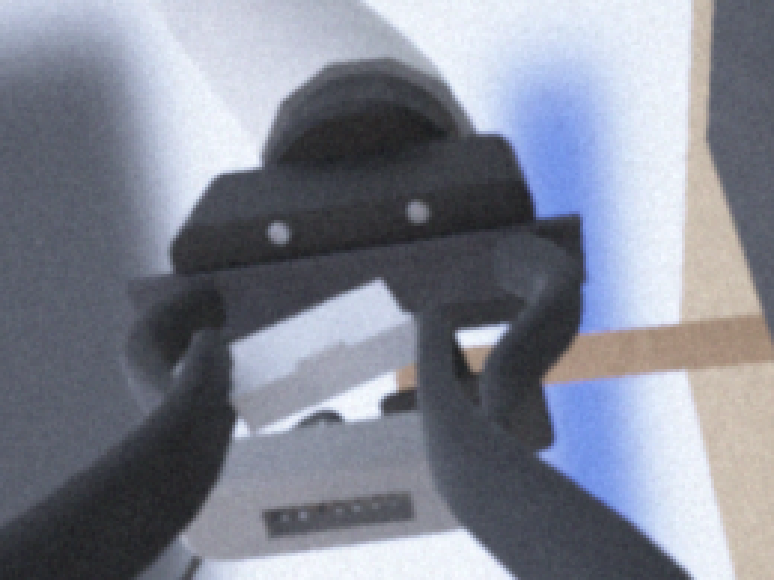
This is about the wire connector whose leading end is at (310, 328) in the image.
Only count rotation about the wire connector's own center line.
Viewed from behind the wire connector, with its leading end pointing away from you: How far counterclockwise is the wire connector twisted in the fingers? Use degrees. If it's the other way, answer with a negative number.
13

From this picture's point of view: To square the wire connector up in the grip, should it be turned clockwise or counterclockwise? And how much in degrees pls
Clockwise, 13°

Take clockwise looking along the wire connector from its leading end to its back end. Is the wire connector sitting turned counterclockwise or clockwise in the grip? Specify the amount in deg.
Clockwise, 13°
